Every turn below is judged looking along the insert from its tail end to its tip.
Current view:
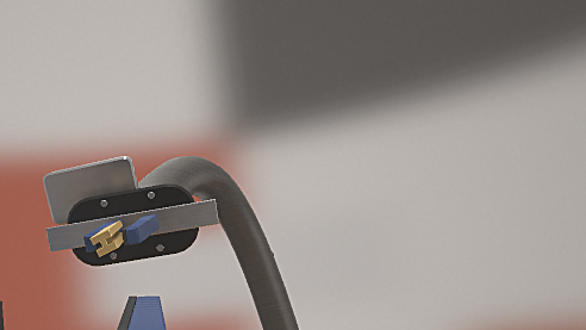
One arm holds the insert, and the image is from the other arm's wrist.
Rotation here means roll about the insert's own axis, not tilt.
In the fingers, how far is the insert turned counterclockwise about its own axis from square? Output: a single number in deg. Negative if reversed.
-17.0
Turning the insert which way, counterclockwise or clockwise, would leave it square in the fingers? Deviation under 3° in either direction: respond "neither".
Counterclockwise
